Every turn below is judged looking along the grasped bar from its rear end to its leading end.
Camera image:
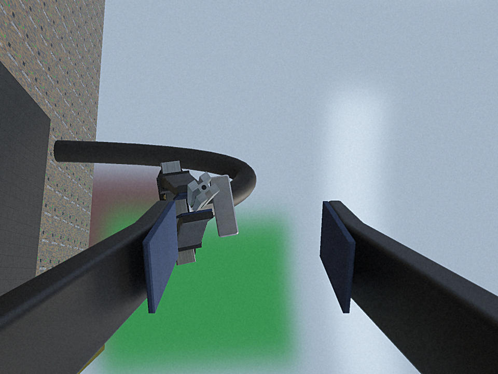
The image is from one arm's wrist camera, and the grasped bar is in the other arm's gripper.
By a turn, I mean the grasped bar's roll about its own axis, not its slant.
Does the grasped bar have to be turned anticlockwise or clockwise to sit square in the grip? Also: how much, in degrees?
26° anticlockwise

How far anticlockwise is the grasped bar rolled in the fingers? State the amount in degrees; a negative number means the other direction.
-26
